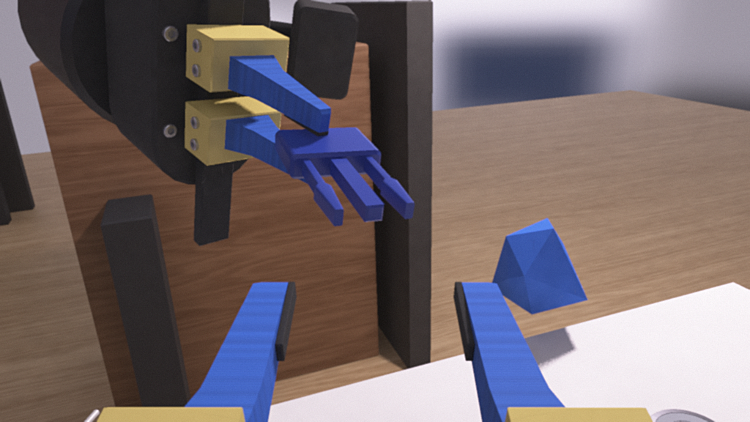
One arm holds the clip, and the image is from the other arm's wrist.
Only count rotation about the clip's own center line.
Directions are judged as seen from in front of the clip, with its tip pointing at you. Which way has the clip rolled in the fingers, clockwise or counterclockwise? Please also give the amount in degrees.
counterclockwise, 4°
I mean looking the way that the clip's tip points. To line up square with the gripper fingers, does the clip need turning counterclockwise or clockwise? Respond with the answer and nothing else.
counterclockwise
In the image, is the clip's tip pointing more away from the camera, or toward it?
toward
